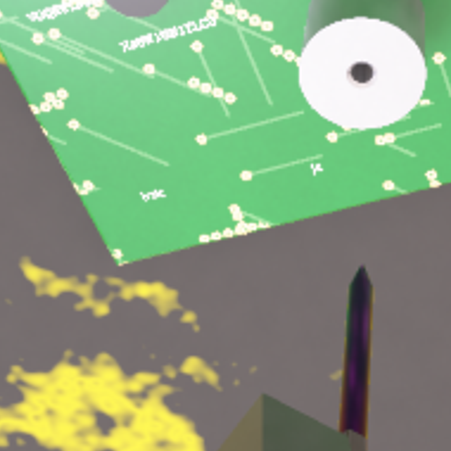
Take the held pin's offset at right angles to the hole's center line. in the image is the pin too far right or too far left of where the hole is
too far right
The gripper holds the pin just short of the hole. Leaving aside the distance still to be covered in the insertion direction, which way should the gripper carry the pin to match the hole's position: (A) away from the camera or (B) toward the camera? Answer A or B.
A
